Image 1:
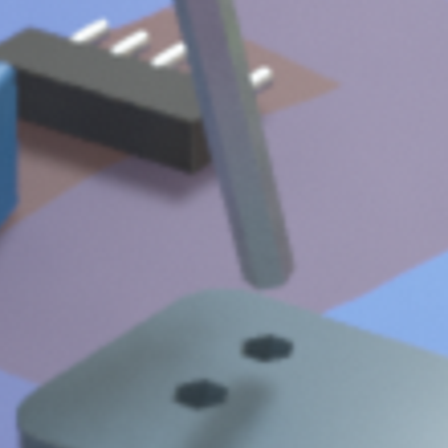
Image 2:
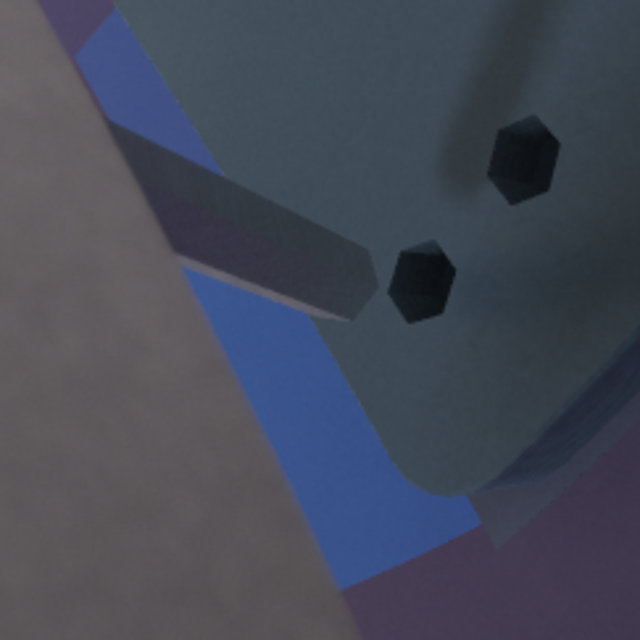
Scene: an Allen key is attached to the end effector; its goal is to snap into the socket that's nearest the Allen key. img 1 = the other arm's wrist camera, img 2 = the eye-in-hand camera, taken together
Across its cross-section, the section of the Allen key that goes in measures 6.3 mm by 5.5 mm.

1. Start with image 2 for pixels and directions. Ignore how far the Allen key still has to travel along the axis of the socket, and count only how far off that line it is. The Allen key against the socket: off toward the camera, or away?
away

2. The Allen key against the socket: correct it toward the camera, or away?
toward the camera

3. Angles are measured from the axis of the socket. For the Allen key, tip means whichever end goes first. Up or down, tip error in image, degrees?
Down 8°

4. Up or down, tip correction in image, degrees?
Up 8°

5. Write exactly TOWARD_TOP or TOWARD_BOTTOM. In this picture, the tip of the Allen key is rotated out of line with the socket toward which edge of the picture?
TOWARD_BOTTOM

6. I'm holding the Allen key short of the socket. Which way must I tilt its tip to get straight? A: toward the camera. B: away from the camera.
A

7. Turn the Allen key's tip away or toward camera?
toward

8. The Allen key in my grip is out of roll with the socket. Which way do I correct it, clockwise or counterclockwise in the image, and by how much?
Counterclockwise, by 18°.

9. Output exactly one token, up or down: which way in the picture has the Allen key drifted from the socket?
down

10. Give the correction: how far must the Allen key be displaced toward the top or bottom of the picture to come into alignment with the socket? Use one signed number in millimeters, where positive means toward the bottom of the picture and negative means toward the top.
-0.7 mm
